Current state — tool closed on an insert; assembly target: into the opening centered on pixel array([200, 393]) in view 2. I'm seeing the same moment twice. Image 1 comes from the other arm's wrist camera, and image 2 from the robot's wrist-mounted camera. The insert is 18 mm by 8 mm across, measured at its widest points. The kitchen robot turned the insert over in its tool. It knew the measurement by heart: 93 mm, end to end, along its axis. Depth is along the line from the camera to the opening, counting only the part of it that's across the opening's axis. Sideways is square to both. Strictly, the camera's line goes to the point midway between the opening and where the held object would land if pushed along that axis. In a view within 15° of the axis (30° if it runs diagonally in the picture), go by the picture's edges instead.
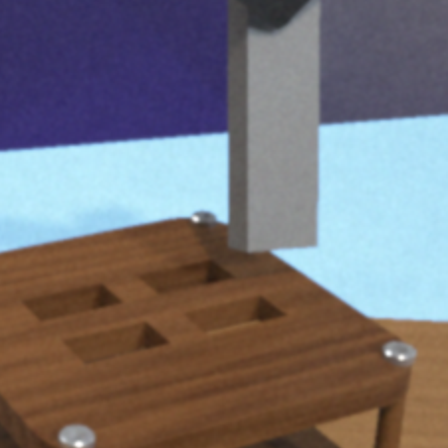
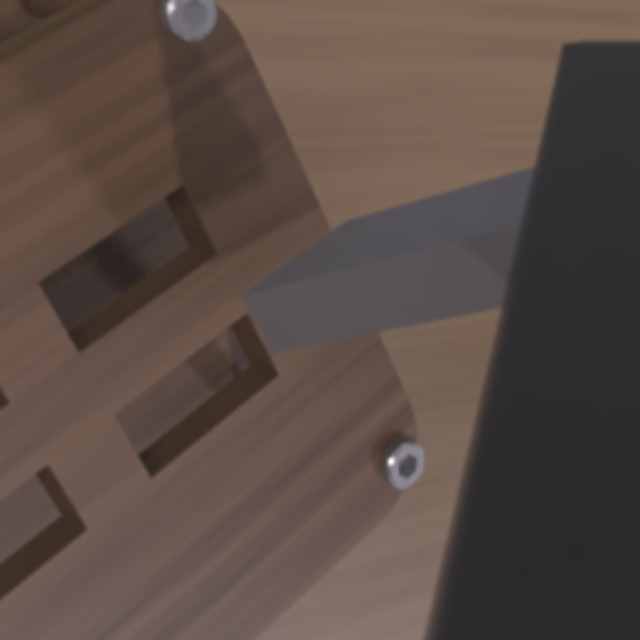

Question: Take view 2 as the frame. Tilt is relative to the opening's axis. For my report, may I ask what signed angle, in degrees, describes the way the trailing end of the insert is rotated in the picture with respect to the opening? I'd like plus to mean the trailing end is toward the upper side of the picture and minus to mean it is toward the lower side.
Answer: +15°

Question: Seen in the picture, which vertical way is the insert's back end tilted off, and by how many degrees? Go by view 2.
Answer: Up, 15°

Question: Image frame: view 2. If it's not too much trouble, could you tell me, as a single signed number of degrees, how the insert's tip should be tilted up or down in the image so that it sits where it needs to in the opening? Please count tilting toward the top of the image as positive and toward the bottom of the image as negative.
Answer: +15°

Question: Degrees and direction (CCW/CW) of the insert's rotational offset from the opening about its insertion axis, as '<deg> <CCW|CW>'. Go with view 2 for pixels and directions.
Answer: 4 CW

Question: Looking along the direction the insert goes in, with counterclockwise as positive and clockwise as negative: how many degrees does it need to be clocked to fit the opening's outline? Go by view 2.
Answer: 4°

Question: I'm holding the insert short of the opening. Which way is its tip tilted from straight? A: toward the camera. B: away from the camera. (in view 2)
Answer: B

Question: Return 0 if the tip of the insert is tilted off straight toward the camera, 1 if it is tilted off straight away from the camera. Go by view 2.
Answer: 1

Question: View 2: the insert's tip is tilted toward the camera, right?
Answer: no

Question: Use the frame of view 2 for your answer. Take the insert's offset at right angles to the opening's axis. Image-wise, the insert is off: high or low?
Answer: High

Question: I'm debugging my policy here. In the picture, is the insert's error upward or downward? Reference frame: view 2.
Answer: Upward

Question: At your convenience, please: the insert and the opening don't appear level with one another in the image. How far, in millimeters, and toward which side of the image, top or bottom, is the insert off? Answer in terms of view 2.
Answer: Toward the top, 16.4 mm

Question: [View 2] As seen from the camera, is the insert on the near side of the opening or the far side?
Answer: far

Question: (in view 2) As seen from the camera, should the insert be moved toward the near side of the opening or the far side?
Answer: near

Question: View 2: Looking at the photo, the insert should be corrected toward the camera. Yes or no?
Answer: Yes
